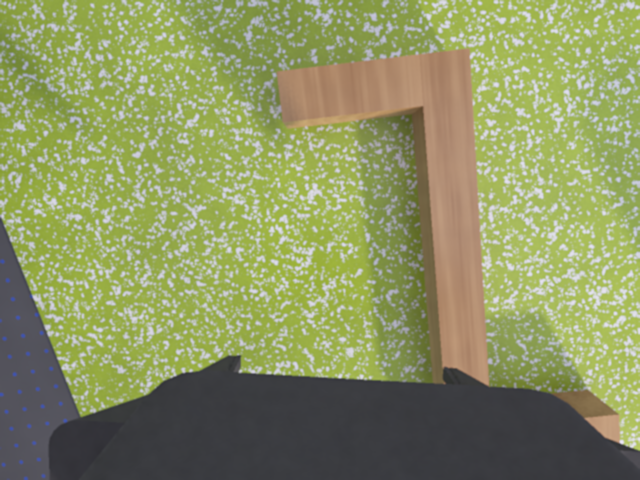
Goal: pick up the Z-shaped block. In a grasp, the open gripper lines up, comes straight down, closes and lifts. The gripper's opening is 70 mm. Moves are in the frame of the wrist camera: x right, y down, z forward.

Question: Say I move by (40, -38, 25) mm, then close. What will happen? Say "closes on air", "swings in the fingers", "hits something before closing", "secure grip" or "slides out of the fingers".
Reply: secure grip
